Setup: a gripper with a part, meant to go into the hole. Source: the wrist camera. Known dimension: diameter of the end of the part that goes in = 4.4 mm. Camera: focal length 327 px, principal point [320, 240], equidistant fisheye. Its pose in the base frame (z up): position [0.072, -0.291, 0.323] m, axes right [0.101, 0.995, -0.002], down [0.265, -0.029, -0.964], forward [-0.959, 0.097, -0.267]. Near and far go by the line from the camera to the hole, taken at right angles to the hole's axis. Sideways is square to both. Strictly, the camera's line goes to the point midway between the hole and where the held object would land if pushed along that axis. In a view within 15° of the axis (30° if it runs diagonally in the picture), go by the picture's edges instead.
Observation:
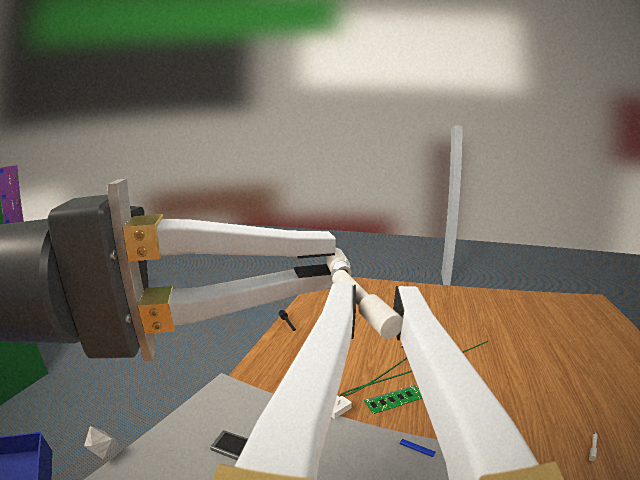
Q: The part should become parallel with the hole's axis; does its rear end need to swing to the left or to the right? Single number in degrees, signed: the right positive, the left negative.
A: -10
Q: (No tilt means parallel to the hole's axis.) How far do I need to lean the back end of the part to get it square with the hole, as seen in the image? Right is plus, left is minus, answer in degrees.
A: -10°
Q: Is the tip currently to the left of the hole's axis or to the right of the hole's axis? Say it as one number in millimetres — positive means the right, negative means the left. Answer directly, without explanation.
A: -3.6
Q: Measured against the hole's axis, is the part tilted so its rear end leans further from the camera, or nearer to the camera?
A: Further
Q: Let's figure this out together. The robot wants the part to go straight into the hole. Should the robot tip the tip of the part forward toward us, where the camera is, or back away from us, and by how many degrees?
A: Back away from us, 6 degrees.
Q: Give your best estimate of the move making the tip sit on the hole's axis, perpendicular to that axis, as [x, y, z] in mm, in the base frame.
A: [-0.6, 5.9, -3.6]
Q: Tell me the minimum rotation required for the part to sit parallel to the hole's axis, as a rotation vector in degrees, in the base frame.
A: [-1, 0, -12]
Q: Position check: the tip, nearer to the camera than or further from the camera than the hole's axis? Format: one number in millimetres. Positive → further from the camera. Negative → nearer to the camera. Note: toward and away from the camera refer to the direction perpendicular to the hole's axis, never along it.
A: -6.0
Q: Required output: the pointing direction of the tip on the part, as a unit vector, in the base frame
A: [-0.96, -0.27, 0.06]
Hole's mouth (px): [343, 273]
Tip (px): [334, 272]
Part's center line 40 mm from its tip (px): [378, 314]
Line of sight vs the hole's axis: 28°
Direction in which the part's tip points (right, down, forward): [-0.37, -0.30, 0.88]
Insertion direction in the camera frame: [-0.17, -0.32, 0.93]
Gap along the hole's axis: 6.4 mm
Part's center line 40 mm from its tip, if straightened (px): [358, 317]
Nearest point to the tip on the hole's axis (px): [346, 278]
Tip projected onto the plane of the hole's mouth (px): [332, 267]
